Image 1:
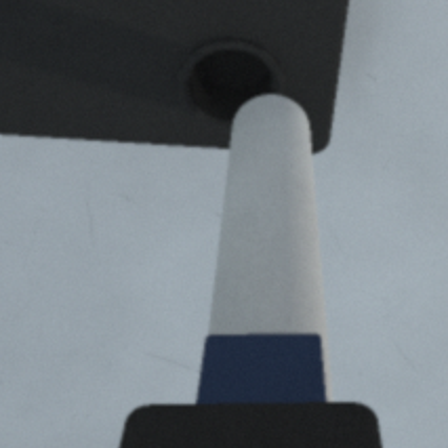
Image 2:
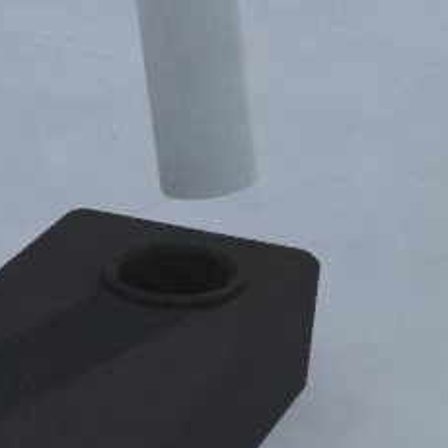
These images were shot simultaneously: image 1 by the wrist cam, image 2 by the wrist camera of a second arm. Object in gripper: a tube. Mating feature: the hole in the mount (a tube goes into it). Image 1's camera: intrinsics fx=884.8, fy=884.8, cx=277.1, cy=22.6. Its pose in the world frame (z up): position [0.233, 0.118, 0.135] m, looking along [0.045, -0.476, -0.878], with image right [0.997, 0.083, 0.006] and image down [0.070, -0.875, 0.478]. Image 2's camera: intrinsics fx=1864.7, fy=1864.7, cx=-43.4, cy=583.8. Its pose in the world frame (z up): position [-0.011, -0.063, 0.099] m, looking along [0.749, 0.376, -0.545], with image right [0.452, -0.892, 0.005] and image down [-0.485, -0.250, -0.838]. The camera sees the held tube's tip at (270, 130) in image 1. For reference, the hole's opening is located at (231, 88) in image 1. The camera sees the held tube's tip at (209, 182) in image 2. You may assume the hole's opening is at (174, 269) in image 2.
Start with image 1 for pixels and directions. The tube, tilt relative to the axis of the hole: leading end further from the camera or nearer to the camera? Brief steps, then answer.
Leading end at (270, 130)
50 mm back along its center line: (268, 285)
If it were straight, that would be at (270, 343)
The difference has a component of 52.7 px nearer to the camera
At about 5.33 px/mm, that's 52.7 / 5.33 = 9.9 mm
Its tail end leans asin(9.9 / 50) = 11° that way, so its leading end points further from the camera
=> Further

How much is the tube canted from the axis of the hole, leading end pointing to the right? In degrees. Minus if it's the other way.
1

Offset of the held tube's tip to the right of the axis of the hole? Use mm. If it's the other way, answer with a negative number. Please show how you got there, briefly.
Leading end at (270, 130), hole at (231, 88)
Gap along the axis ≈ 10.9 mm
Pushed straight in, it lands at (271, 98)
Its miss has a component of 40.2 px to the right
Scale that way ≈ 5.07 px/mm
Offset = 40.2 / 5.07 = 7.9 mm
=> 7.9

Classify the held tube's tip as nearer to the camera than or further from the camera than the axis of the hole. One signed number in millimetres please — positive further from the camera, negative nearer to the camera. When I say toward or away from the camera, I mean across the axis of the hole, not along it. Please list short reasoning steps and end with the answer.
Image 1: leading end at (270, 130), hole at (231, 88)
Image 2: leading end at (209, 182), hole at (174, 269)
Let g be the gap along the axis, d the offset away from image 1's camera, and s the offset to the right in image 1
s ≈ 7.9 mm
In image 1 it looks 7.3 mm out along the axis: 0.54 g + 0.84 d - 0.04 s = 7.3
In image 2 it looks 12.8 mm out along the axis: 0.92 g - 0.12 d + 0.38 s = 12.8
Solving: g = 10.9 mm, d = 2.0 mm
=> 2.0
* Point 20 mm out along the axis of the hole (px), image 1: (226, 149)
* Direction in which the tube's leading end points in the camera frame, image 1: [0.00, -0.30, 0.96]
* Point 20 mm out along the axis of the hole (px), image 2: (183, 137)
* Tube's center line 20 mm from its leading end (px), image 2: (193, 46)
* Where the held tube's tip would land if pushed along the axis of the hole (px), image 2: (204, 252)

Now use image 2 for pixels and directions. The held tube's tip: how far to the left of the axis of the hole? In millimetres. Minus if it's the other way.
-4.2
